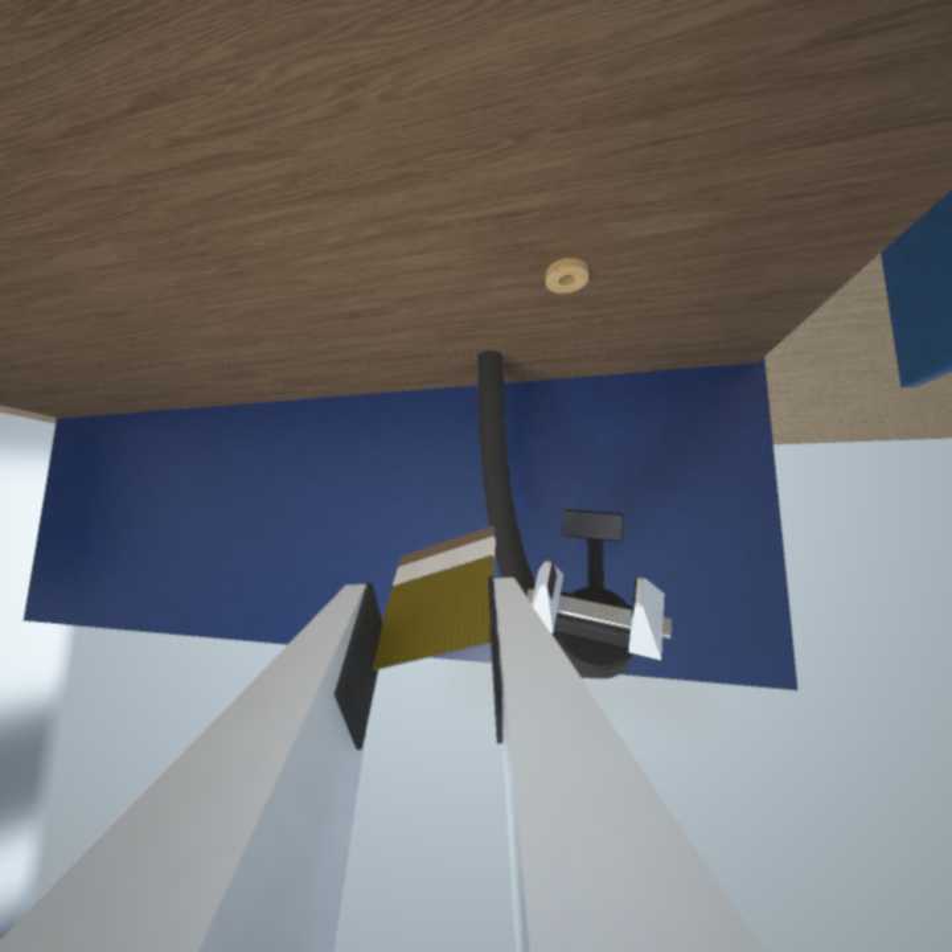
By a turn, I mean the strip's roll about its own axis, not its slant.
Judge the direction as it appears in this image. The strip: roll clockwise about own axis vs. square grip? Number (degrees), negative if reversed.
-24
